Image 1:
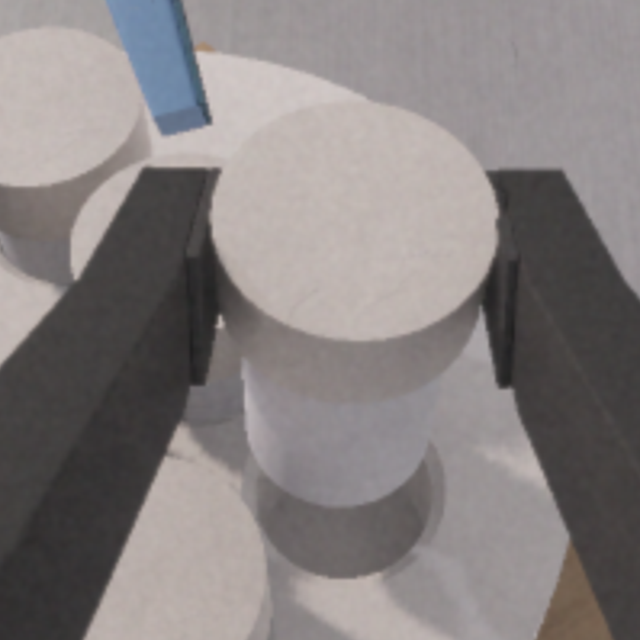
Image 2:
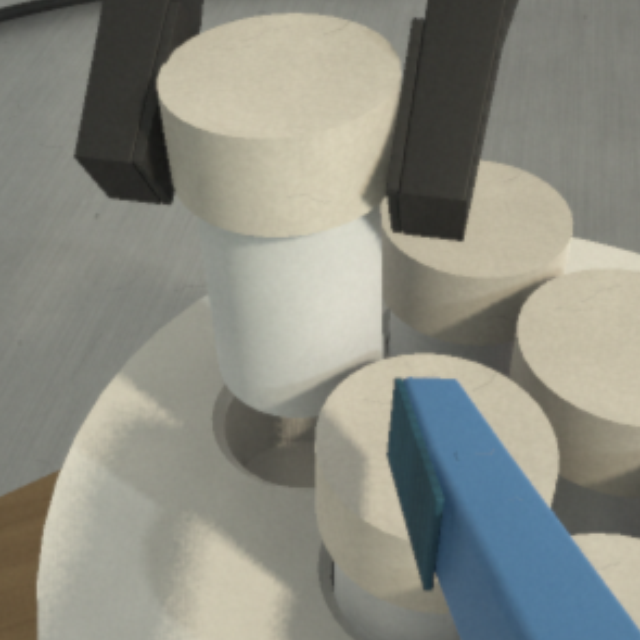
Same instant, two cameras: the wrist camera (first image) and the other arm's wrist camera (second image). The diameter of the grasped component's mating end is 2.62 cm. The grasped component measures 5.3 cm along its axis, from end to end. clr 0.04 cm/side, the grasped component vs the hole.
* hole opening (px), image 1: (343, 486)
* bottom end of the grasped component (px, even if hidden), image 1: (338, 421)
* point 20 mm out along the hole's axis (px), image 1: (343, 430)
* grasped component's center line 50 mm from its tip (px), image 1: (354, 228)
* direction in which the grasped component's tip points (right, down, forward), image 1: [-0.05, 0.58, 0.82]
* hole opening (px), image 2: (301, 415)
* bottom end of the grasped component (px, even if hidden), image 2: (300, 358)
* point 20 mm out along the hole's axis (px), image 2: (299, 333)
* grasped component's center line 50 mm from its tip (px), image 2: (279, 90)
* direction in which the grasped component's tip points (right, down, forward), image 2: [0.10, 0.79, 0.61]
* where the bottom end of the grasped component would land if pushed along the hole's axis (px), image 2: (302, 428)
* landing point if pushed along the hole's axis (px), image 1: (339, 469)
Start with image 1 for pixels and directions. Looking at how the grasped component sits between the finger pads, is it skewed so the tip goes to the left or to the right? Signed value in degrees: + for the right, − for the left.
-2
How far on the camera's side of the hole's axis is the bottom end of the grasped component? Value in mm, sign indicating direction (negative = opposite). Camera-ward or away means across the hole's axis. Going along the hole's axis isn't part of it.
-2.8
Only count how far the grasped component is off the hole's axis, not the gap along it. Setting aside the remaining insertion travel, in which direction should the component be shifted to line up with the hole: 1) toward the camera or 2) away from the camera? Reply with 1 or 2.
1
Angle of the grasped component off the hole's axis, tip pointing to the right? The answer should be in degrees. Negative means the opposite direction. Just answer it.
-2
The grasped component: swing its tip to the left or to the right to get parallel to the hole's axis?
right
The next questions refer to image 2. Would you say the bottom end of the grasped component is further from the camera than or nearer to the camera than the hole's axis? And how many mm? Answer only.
nearer, 2.8 mm
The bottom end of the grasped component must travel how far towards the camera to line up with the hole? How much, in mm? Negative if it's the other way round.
-2.8
